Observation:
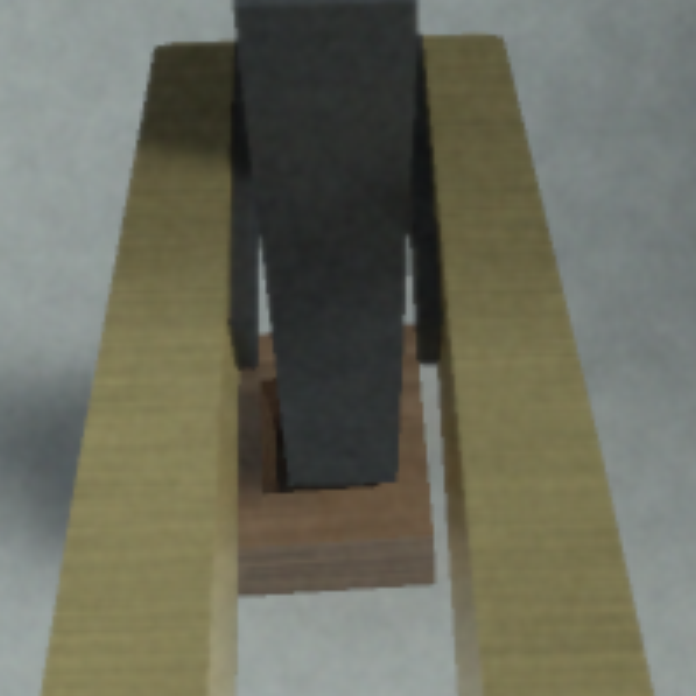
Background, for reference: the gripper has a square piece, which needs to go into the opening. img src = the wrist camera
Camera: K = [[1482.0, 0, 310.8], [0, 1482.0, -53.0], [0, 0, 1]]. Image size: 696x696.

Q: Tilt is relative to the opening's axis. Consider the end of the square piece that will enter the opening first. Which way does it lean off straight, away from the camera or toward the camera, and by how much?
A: Toward the camera, 3°
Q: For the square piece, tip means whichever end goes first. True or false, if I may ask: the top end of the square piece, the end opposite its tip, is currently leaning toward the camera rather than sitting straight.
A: False
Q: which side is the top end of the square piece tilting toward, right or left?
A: right
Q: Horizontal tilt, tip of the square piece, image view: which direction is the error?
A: Left
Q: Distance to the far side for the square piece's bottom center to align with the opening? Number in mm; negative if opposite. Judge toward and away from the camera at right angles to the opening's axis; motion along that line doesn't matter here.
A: 3
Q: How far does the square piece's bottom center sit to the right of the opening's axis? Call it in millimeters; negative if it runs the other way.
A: 3
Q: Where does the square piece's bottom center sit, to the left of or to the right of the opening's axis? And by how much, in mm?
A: right, 3 mm
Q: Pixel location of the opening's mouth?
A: (318, 431)
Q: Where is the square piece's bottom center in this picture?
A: (341, 430)
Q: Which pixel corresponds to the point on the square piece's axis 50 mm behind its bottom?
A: (334, 222)
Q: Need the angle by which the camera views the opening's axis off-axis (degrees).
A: 18 degrees
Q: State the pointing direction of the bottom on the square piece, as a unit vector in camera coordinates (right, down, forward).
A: [0.03, 0.63, 0.78]
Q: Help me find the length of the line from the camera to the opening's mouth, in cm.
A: 19.2 cm
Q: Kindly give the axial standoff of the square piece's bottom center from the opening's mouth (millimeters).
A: 9 mm
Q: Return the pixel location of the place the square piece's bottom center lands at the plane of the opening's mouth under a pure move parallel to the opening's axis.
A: (346, 453)
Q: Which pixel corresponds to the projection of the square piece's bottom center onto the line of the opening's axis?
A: (312, 408)
